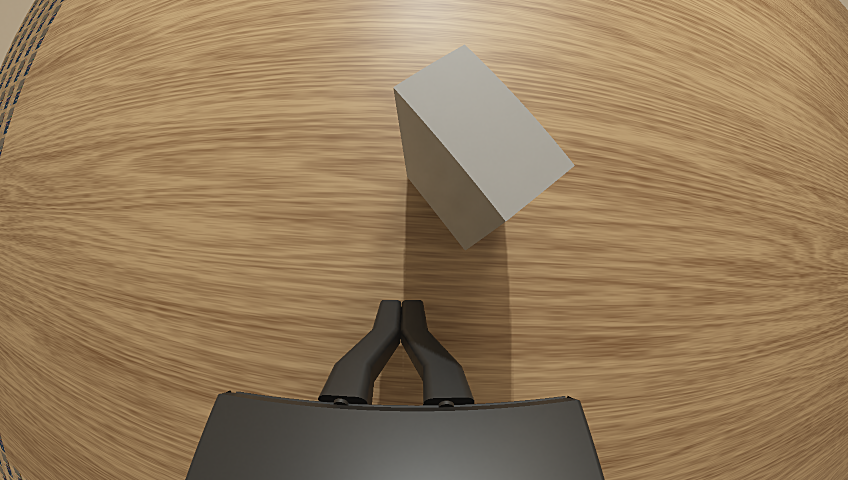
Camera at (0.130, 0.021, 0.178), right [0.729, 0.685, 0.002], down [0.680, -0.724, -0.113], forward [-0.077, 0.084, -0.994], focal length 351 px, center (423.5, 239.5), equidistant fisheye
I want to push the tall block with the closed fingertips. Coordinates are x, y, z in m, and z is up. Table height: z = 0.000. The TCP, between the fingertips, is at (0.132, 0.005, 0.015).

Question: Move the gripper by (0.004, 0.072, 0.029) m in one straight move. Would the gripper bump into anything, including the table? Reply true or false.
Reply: true
